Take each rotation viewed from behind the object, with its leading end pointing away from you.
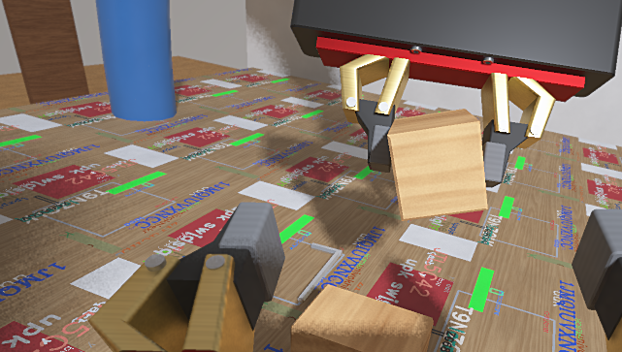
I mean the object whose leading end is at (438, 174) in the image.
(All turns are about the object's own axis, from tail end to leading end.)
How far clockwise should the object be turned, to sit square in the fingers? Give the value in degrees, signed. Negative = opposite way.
-17
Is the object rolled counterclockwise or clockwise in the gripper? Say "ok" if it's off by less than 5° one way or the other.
clockwise
